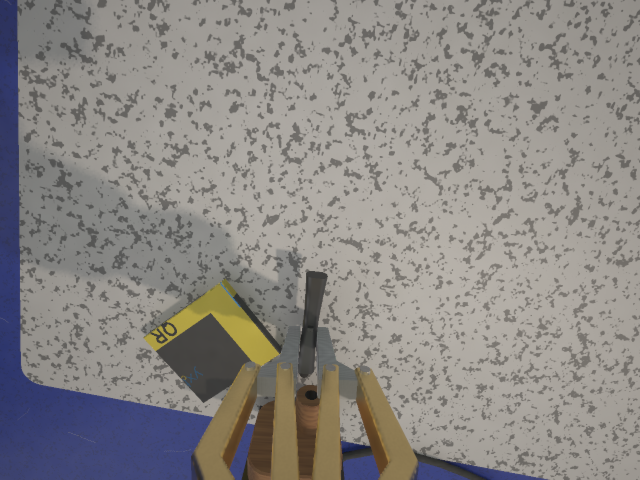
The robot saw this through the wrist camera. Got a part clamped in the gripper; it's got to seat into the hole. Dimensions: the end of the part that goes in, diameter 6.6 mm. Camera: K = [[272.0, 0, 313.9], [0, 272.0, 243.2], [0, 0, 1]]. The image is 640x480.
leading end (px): (303, 375)
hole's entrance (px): (311, 395)
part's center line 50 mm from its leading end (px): (313, 300)
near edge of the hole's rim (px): (311, 399)
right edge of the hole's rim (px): (317, 395)
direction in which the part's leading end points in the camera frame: [-0.12, 0.95, 0.29]
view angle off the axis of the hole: 49°
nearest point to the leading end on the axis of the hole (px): (312, 386)

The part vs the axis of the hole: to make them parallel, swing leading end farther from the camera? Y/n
no

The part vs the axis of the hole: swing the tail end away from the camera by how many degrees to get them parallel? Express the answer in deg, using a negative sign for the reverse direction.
5

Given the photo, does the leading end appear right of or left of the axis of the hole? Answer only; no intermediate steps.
left

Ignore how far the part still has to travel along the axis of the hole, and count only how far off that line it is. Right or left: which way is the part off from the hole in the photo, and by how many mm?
Left, 5 mm

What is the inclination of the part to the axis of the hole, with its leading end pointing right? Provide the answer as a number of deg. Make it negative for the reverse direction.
-3

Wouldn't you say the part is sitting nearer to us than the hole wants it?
No

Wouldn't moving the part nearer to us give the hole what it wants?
Yes
